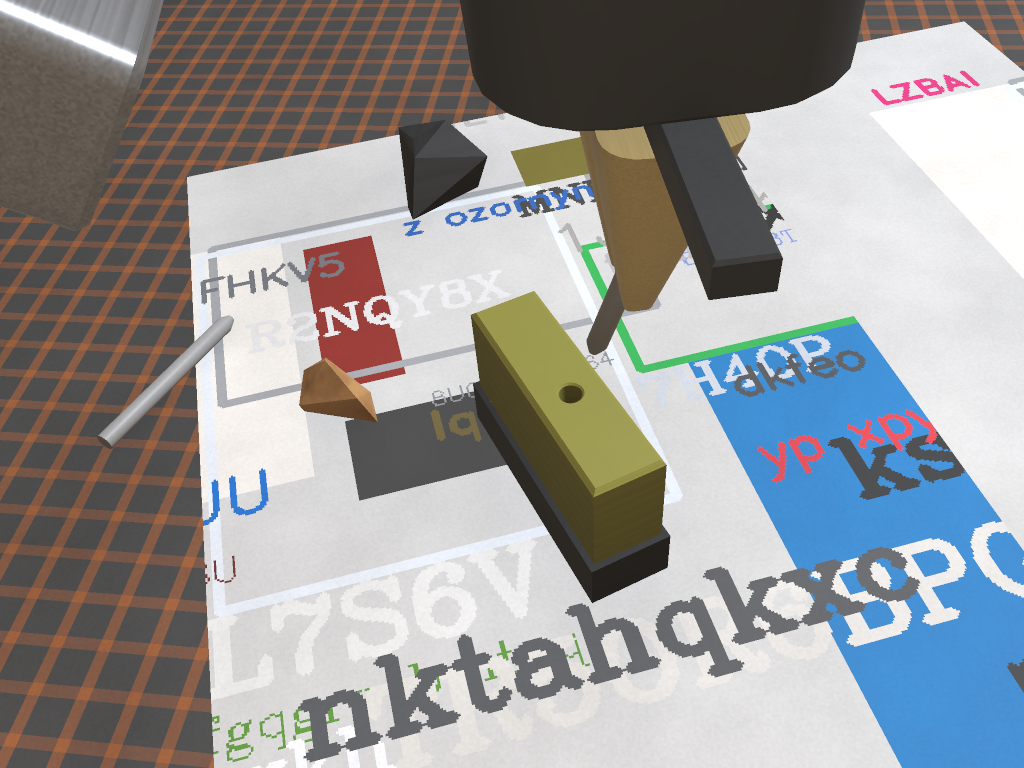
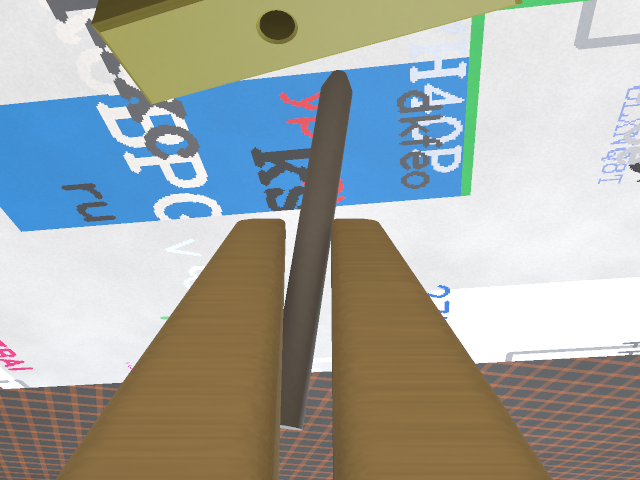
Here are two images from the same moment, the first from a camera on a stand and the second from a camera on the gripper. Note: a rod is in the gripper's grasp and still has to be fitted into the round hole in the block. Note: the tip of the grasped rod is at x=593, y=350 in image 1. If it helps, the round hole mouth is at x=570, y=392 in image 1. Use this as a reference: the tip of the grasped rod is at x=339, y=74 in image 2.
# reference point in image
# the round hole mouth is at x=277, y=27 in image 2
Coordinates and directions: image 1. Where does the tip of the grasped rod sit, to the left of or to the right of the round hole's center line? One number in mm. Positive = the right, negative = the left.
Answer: 5.2
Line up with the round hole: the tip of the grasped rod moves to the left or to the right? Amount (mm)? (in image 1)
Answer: Left, 5.2 mm
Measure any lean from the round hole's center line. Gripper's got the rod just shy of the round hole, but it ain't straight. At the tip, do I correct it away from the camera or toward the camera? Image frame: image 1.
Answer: Toward
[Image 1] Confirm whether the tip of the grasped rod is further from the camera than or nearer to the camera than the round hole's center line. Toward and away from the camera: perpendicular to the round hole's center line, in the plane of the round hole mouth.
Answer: Further
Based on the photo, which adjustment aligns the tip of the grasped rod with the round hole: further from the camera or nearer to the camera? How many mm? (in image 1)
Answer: Nearer, 9.9 mm
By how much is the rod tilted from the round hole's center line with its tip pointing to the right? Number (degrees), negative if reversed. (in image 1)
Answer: -16
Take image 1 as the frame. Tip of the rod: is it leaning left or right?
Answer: Left.
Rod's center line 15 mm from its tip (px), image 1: x=612, y=306
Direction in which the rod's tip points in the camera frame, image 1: [-0.20, 0.57, 0.80]
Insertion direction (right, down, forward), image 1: [0.07, 0.67, 0.74]
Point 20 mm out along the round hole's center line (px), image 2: x=271, y=128
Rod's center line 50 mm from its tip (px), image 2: x=285, y=416
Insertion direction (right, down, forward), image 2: [0.00, -0.82, 0.57]
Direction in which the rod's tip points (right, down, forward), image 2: [0.14, -0.93, 0.34]
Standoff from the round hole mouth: 2.5 mm
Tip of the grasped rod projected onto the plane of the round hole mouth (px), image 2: x=339, y=63
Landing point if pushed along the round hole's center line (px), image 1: x=593, y=358
